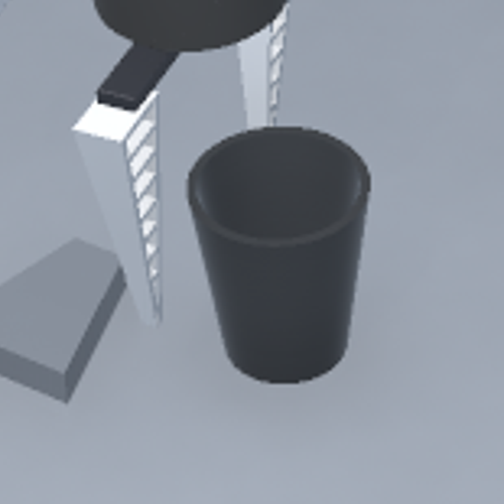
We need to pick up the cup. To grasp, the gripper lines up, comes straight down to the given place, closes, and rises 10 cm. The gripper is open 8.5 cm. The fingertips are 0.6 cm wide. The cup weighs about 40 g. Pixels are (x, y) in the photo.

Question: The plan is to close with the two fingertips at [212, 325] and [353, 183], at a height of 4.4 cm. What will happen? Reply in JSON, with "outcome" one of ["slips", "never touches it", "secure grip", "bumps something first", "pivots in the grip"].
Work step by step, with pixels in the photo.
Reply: Way in: clear.
The fingers overlap it by 2.8 cm from their tips.
Width at the pads: 6.1 cm
Once gripped, the pads press on it head-on.
Weight: about 40 g
Center of mass: [282, 268], 0.4 cm horizontally from the middle of where it's gripped
The pads can hold that.
Answer: {"outcome": "secure grip"}
